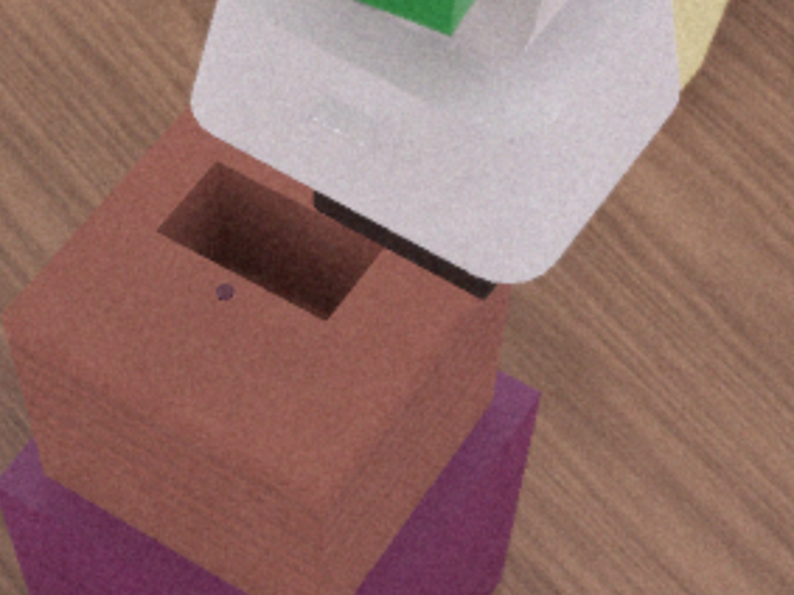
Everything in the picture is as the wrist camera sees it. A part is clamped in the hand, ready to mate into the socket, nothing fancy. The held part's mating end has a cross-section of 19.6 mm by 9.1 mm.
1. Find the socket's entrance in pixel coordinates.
[269, 239]

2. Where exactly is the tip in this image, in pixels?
[423, 225]

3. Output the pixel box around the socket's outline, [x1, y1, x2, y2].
[155, 160, 385, 321]

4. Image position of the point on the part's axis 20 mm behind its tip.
[437, 74]

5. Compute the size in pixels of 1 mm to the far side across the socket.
7.3

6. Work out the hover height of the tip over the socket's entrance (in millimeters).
19 mm

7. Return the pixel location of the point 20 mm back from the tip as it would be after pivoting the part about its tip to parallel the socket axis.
[437, 74]

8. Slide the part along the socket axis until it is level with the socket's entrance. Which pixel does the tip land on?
[413, 341]

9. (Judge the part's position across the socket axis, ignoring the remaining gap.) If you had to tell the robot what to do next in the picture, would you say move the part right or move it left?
I'd say move it left.

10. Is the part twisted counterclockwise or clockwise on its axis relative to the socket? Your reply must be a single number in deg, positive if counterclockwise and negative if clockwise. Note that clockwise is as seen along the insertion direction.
-1

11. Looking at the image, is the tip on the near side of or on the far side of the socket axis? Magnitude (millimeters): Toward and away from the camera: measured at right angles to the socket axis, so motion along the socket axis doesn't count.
Near side, 13 mm

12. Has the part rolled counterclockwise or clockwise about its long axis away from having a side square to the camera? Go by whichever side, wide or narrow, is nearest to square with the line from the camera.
Clockwise
